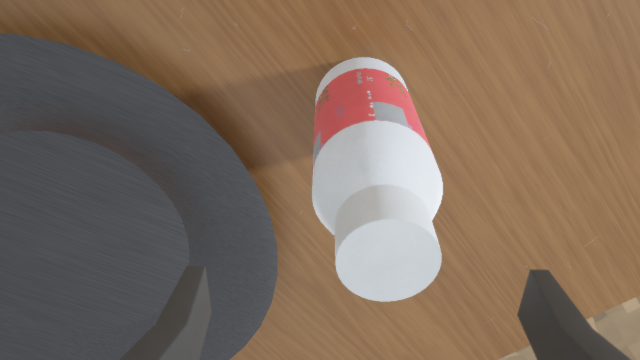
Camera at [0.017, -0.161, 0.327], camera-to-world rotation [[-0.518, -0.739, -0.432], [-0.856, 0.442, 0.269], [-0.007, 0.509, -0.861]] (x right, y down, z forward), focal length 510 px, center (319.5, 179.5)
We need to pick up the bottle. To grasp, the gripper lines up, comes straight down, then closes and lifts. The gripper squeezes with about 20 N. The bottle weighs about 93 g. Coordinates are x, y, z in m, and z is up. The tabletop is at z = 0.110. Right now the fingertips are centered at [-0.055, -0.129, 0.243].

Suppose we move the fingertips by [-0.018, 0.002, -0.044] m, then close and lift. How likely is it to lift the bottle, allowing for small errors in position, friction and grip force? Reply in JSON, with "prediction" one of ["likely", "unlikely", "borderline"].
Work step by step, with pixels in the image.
Open fingertips: [266, 229] and [489, 231]
Their height above the table: 0.089 m
Way in: clear.
The fingers overlap it by 0.023 m from their tips.
Width at the pads: 0.031 m
Once gripped, the pads press on it about 25° from head-on.
Weight: about 93 g
Center of mass: [370, 153], 0.006 m horizontally from the middle of where it's gripped
The pads can hold that.
Answer: {"prediction": "likely"}

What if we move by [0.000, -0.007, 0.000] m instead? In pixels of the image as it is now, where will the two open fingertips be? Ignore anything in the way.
[236, 276] and [556, 279]
